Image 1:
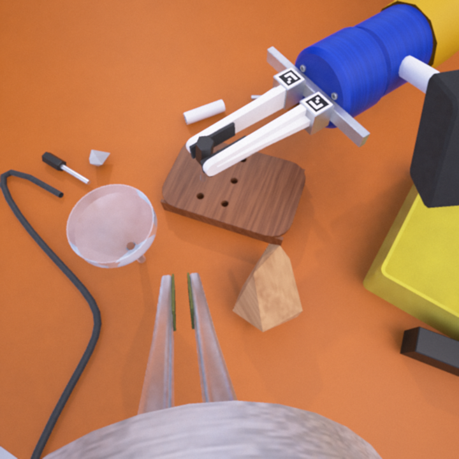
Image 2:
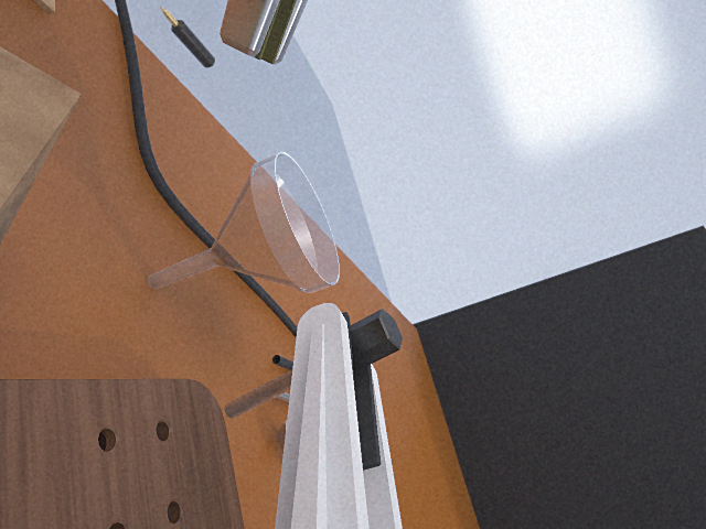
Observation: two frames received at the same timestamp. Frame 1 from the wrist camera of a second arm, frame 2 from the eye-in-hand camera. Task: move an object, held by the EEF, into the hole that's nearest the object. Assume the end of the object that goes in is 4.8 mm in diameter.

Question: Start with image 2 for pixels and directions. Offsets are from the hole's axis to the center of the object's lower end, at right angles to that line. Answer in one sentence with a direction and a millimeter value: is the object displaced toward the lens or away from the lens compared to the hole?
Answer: It is displaced 5 mm toward the lens.
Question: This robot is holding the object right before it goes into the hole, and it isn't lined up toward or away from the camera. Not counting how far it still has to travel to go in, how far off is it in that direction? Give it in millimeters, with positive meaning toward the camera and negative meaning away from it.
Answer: +5 mm
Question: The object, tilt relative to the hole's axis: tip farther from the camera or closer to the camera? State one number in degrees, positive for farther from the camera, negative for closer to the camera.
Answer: 9
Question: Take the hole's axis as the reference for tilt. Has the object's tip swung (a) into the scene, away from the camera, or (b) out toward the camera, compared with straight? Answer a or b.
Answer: a
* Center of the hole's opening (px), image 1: [200, 195]
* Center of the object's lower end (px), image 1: [203, 179]
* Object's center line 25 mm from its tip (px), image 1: [203, 165]
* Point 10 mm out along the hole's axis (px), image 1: [199, 190]
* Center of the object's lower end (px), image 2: [230, 410]
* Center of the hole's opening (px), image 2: [164, 430]
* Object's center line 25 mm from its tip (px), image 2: [295, 377]
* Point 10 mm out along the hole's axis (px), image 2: [190, 422]
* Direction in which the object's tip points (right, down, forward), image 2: [-0.82, 0.48, 0.31]
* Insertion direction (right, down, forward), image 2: [-0.92, 0.35, 0.20]
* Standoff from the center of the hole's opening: 28 mm
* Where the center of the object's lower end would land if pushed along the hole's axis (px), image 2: [153, 436]
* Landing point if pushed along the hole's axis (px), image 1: [206, 196]
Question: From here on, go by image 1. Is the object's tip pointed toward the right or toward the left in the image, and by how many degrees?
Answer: Toward the left, 5°
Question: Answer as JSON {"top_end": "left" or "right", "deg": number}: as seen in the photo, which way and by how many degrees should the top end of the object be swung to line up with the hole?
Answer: {"top_end": "left", "deg": 5}
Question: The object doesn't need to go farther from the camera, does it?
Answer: Yes, it does.
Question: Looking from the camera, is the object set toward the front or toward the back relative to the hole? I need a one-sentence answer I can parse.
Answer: It is set toward the front.
